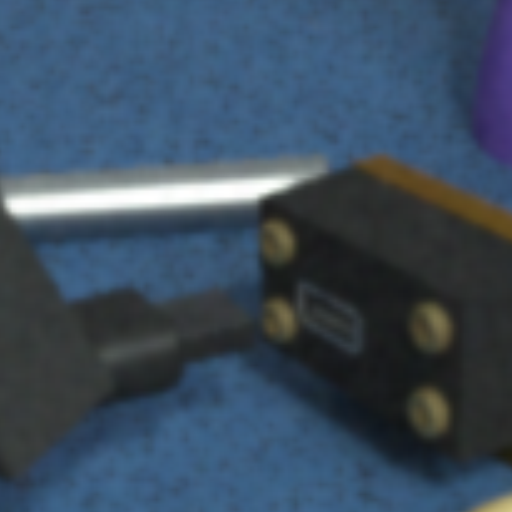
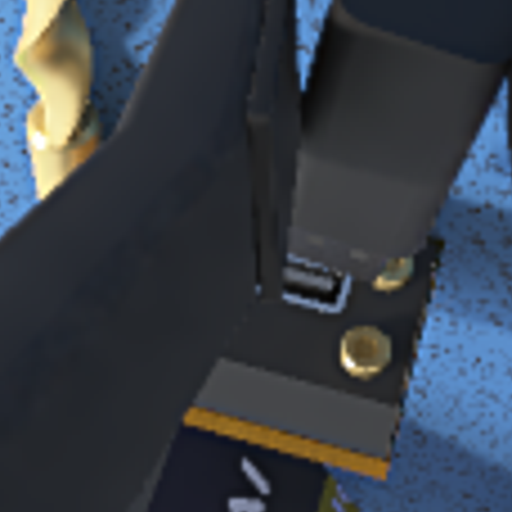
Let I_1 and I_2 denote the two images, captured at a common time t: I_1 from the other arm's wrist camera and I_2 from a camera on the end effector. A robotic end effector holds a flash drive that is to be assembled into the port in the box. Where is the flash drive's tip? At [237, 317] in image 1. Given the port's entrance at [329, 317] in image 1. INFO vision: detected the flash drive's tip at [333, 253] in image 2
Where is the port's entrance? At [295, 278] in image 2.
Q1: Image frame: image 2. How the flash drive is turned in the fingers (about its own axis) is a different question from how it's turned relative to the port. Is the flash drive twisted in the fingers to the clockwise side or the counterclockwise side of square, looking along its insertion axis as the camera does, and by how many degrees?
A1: the clockwise side, 14 degrees

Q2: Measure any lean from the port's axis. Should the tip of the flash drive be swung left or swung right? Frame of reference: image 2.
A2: It should be swung right.

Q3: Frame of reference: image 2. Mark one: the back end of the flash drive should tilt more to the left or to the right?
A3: left

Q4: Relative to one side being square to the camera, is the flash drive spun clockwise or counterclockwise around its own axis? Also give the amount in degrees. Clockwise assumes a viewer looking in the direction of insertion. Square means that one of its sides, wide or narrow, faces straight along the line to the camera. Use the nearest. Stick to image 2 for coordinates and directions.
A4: counterclockwise, 4°
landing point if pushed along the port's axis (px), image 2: [328, 299]
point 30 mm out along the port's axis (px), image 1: [141, 379]
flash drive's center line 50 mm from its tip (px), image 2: [430, 7]
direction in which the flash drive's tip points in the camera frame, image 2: [-0.21, 0.61, 0.76]
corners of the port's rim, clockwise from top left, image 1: [302, 286], [355, 317], [356, 349], [303, 317]
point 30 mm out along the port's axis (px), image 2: [302, 147]
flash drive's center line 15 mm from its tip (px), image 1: [135, 341]
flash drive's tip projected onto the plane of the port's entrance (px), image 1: [307, 294]

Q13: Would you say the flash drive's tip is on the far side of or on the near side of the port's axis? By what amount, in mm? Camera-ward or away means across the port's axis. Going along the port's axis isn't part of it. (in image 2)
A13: near side, 3 mm

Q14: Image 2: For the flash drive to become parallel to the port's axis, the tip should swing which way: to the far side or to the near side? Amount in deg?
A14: near side, 2°

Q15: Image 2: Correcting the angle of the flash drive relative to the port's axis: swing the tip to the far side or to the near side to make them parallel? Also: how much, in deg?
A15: near side, 2°
